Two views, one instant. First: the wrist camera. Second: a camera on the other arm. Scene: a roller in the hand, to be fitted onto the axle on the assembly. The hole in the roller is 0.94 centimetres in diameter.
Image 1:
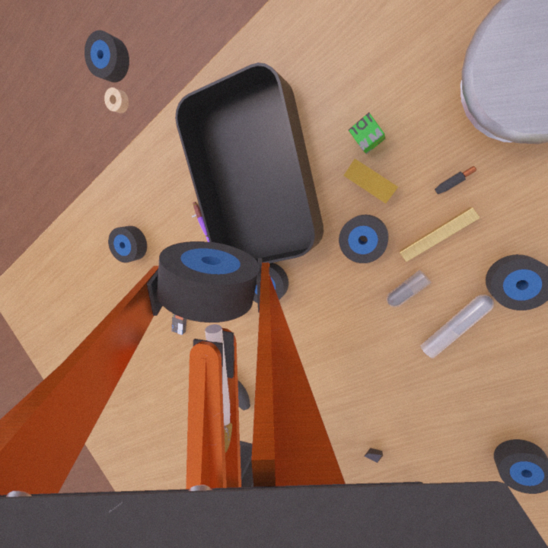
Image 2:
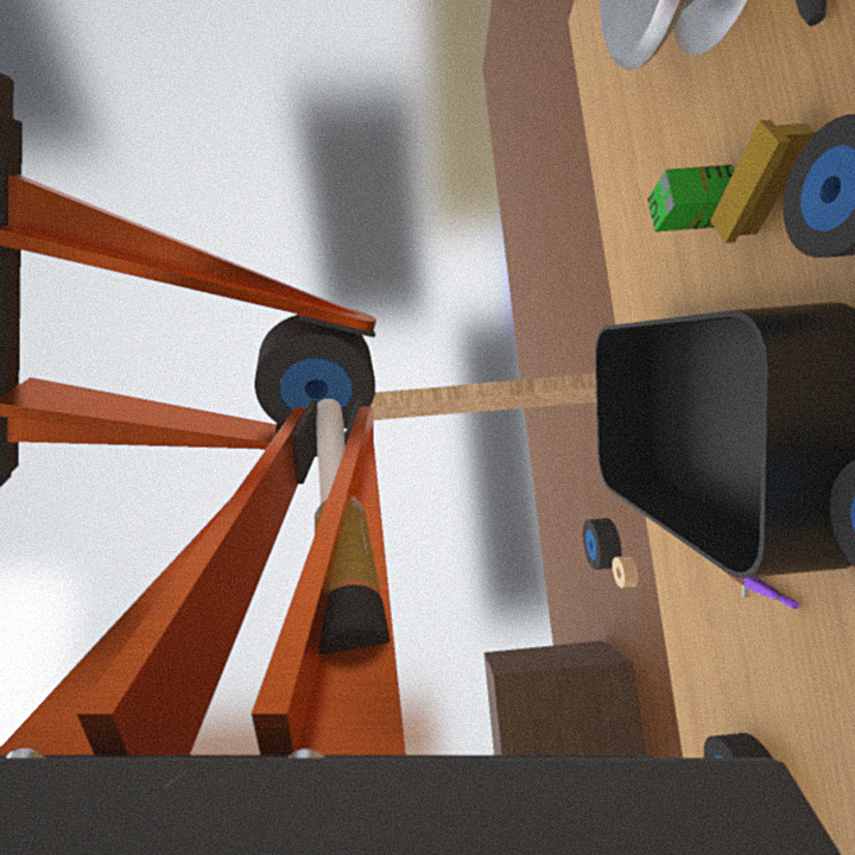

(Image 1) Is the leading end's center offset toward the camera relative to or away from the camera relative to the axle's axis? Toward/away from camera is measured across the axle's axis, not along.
Toward
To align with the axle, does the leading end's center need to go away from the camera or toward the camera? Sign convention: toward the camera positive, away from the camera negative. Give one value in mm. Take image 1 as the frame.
-3.4
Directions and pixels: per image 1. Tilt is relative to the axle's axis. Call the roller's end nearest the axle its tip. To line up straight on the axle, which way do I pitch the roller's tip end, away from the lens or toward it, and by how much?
Toward the lens, 5°
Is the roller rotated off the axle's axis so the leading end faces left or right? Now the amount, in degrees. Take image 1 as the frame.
Left, 12 degrees
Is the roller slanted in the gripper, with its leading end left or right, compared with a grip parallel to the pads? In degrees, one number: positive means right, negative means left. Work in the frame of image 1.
-13
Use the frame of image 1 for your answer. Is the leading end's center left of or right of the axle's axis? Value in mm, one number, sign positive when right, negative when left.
-1.5
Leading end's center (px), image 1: [206, 296]
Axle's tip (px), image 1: [213, 328]
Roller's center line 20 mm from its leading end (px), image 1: [211, 260]
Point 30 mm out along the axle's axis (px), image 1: [207, 279]
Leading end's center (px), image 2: [316, 389]
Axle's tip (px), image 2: [328, 410]
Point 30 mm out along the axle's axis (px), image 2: [325, 382]
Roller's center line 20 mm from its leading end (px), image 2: [316, 364]
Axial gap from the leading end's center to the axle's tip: 22.2 mm
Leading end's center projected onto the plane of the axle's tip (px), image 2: [317, 410]
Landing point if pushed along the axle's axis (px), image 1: [210, 332]
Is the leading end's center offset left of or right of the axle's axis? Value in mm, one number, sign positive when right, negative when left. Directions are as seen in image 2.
-3.7
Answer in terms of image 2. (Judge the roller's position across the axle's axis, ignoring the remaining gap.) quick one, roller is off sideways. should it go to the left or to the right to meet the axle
to the right
